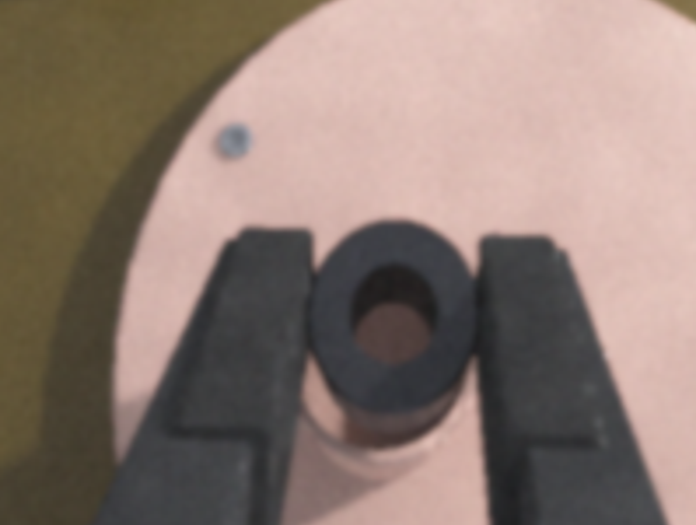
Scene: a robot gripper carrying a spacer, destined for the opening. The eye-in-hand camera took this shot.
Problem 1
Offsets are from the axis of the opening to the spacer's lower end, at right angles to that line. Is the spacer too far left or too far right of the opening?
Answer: right

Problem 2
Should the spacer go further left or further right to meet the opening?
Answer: left

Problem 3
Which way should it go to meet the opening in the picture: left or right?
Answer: Left
